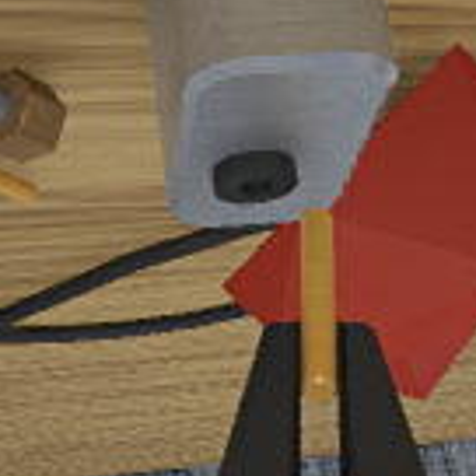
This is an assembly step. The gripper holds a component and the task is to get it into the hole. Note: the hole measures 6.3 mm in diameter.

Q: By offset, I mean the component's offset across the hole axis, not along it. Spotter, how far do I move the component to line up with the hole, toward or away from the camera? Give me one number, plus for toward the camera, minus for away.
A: +8.0 mm
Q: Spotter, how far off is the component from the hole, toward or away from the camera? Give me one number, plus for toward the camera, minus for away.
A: -8.0 mm
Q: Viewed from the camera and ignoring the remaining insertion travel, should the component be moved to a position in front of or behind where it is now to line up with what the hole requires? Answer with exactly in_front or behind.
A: in_front
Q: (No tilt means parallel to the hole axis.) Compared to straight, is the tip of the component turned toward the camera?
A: No
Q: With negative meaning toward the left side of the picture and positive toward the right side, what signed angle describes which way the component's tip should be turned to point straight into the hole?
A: -5°
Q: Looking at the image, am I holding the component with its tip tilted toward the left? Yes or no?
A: No
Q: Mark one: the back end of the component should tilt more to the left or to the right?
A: right
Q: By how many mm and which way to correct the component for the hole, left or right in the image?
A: 9.4 mm left
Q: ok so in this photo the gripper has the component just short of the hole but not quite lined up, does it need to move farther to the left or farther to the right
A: farther to the left
